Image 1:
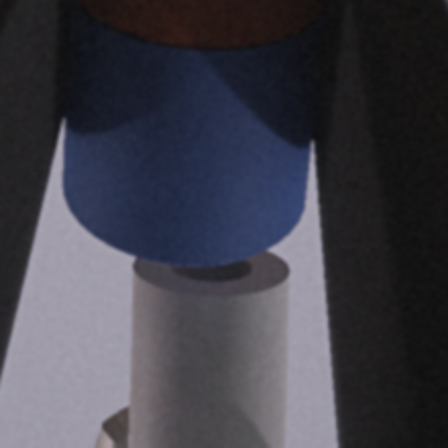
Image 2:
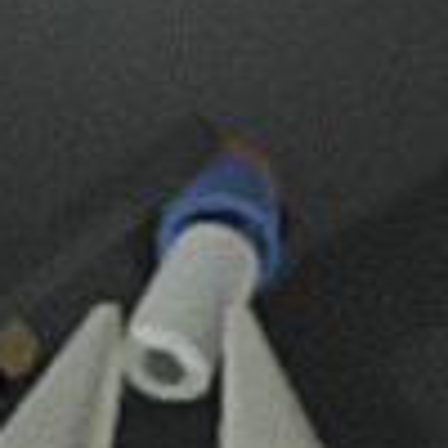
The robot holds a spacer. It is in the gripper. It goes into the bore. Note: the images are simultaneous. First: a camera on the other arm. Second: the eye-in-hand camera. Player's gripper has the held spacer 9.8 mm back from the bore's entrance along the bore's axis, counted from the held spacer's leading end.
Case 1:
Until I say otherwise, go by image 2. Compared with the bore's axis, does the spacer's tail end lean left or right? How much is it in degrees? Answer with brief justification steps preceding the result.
Tip at [216, 259]
20 mm back along its center line: [175, 339]
If it were straight, that would be at [213, 324]
The difference has a component of 37.9 px left
At about 6.79 px/mm, that's 37.9 / 6.79 = 5.6 mm
Its tail end leans asin(5.6 / 20) = 16° that way, so its tip points right
So: 16° left
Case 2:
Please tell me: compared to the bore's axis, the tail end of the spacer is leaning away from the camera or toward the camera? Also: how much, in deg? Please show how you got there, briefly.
Tip at [216, 259]
20 mm back along its center line: [175, 339]
If it were straight, that would be at [213, 324]
The difference has a component of 21.2 px away from the camera
At about 5.63 px/mm, that's 21.2 / 5.63 = 3.8 mm
Its tail end leans asin(3.8 / 20) = 11° that way, so its tip points toward the camera
So: 11° away
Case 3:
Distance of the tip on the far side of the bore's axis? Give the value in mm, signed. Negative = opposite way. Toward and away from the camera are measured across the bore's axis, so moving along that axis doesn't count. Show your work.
Image 2: tip at [216, 259], bore at [218, 251]
Image 1: tip at [211, 266], bore at [184, 188]
Let g be the gap along the axis, d the offset away from image 2's camera, and s the offset to the right in image 2
s ≈ -0.3 mm
In image 2 it looks 1.4 mm out along the axis: 0.47 g + 0.88 d = 1.4
In image 1 it looks 6.7 mm out along the axis: 0.81 g + 0.39 d - 0.43 s = 6.7
Solving: g = 9.9 mm, d = -3.7 mm
So: -3.7
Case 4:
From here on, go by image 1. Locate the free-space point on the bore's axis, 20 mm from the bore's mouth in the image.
[171, 371]
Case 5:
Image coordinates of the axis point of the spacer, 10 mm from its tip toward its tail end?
[208, 376]
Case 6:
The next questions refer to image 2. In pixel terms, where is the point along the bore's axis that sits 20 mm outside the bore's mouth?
[216, 311]
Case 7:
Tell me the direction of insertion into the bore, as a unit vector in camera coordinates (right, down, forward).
[-0.02, -0.29, 0.96]
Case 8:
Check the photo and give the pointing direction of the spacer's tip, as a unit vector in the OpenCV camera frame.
[0.27, -0.44, 0.86]
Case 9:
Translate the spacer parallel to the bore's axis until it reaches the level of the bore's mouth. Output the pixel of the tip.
[217, 231]
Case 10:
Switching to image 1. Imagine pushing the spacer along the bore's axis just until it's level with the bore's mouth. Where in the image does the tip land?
[218, 175]
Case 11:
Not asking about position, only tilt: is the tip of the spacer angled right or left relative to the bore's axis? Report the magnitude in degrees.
3° left
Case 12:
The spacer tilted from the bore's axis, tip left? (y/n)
Yes
